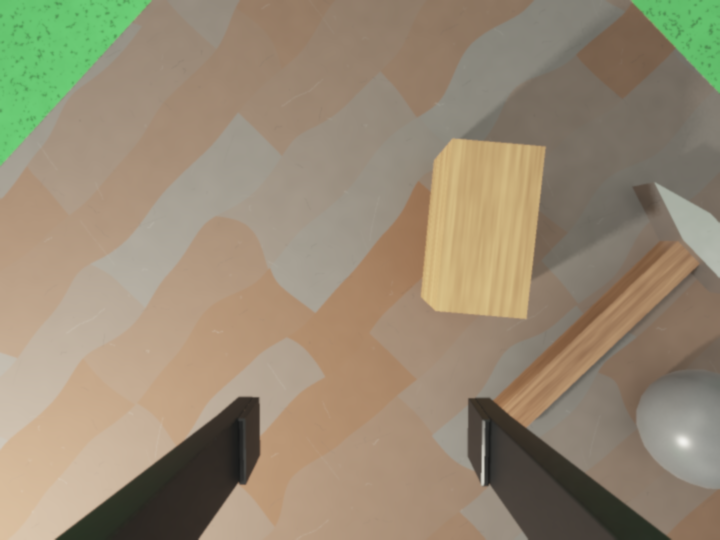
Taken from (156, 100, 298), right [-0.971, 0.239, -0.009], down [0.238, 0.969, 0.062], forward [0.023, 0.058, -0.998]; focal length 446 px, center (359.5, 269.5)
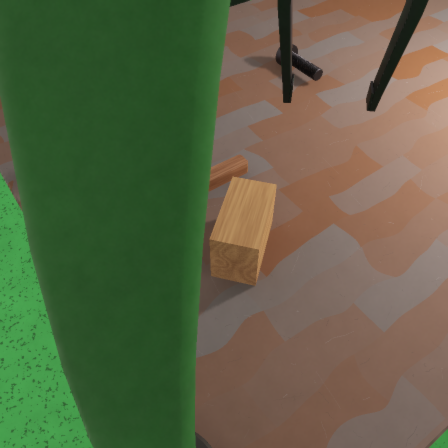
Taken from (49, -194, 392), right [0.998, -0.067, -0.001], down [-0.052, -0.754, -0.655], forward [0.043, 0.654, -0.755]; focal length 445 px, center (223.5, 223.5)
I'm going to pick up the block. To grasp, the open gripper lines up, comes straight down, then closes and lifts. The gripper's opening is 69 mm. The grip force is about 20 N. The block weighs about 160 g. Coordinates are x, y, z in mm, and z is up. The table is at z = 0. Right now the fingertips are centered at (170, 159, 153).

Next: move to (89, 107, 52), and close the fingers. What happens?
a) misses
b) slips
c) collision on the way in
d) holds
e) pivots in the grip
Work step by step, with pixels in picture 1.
Open fingertips: (423, 225) and (549, 225)
Their height above the table: 52 mm
Way in: clear.
The fingers overlap it by 10 mm from their tips.
Width at the pads: 49 mm
Once gripped, the pads press on it about 5° from head-on.
Weight: about 160 g
Center of mass: (475, 231), 3 mm horizontally from the middle of where it's gripped
The pads can hold that.
Answer: d

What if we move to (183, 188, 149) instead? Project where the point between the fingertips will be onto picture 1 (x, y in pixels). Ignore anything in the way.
(347, 508)

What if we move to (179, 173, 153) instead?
(347, 471)
